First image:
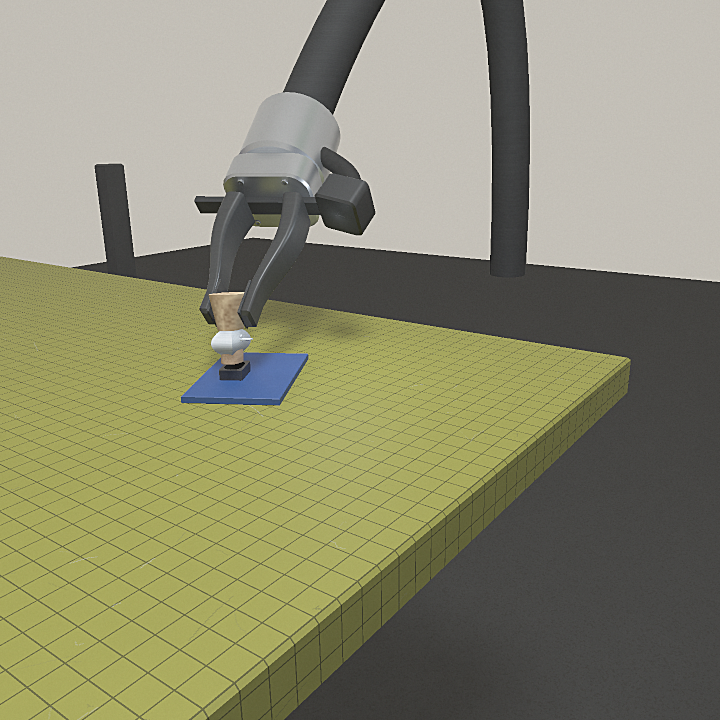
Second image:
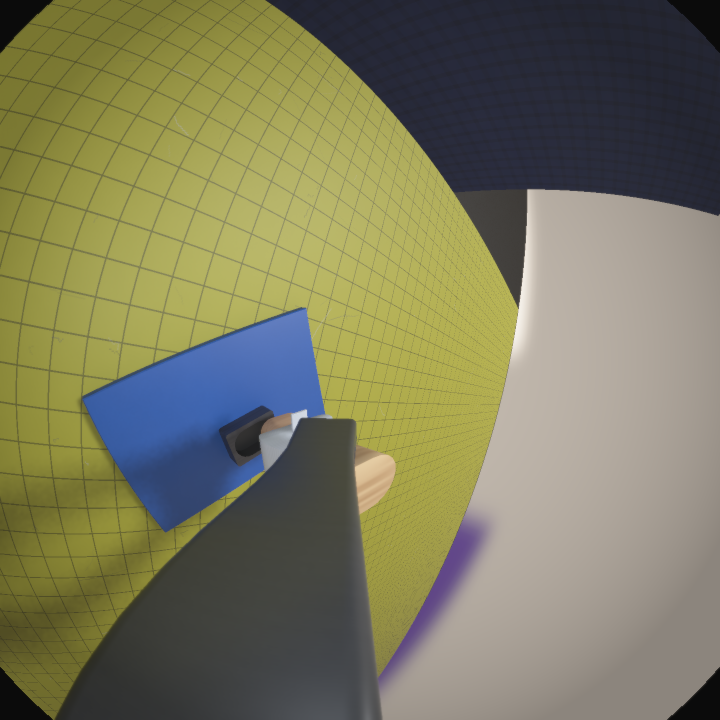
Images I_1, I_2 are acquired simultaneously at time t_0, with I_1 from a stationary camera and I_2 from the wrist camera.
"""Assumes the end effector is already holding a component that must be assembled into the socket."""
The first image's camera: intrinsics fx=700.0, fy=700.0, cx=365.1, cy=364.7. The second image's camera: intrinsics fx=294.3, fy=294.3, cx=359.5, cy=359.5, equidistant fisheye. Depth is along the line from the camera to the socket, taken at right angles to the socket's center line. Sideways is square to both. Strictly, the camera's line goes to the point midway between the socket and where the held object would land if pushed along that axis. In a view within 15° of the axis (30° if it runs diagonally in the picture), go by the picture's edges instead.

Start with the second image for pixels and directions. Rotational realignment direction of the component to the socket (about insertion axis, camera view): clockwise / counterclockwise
counterclockwise
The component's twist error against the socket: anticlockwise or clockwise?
The twist error is clockwise.
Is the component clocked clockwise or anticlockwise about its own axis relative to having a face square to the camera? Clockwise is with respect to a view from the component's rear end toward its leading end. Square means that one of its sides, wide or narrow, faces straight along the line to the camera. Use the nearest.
Clockwise
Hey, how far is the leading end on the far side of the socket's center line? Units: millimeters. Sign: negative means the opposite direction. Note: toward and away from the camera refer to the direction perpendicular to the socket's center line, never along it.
3.7
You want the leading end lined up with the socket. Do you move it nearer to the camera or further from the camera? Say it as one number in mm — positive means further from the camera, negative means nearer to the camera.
-3.7
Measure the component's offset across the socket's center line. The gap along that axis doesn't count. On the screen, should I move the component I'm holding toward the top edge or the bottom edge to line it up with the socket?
bottom
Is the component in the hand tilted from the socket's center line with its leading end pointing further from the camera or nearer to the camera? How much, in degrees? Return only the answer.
Further, 4°
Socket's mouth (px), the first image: (234, 365)
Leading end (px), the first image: (232, 362)
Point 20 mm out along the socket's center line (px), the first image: (232, 337)
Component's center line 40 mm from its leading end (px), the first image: (229, 303)
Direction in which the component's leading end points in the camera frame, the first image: [0.02, 0.99, 0.16]
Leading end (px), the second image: (281, 427)
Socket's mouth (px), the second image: (255, 438)
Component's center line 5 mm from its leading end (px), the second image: (286, 433)
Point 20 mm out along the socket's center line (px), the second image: (284, 459)
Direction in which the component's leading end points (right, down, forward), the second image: [-0.65, -0.26, 0.71]
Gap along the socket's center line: 5.3 mm
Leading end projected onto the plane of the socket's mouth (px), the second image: (273, 423)
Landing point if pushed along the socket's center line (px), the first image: (233, 370)
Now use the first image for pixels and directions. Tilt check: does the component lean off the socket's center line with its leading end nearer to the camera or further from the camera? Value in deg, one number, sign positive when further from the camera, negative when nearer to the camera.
-9
